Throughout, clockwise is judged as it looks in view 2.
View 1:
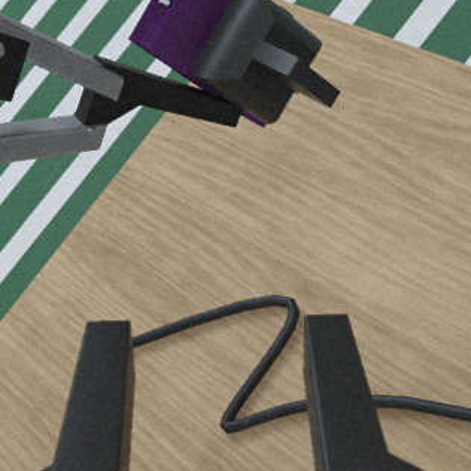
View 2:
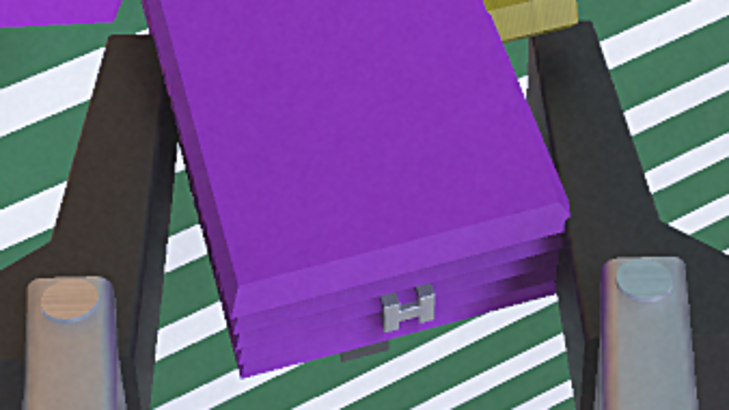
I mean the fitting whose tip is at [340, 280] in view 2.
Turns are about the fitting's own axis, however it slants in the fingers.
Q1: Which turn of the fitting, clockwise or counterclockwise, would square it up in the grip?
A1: Clockwise

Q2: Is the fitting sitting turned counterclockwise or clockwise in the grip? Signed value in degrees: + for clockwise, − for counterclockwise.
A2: -14.3

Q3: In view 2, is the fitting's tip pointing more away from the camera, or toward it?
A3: Away
